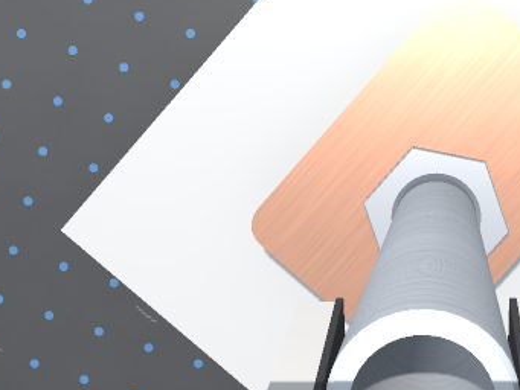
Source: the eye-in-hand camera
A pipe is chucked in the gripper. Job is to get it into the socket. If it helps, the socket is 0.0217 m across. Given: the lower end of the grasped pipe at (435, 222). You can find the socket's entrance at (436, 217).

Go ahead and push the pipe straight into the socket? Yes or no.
Yes. It's lined up and straight, so slide it straight in.
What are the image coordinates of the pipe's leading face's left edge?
(394, 222)
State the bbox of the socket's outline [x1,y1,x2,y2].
[396, 177, 476, 257]
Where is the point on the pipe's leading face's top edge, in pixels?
(435, 181)
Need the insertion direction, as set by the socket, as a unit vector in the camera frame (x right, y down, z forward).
[0.00, -0.08, 1.00]
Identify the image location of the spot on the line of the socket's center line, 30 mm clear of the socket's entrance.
(434, 238)
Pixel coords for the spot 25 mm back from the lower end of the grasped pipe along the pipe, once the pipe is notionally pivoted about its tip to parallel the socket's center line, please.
(434, 240)
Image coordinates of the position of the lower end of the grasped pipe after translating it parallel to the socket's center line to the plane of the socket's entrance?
(436, 218)
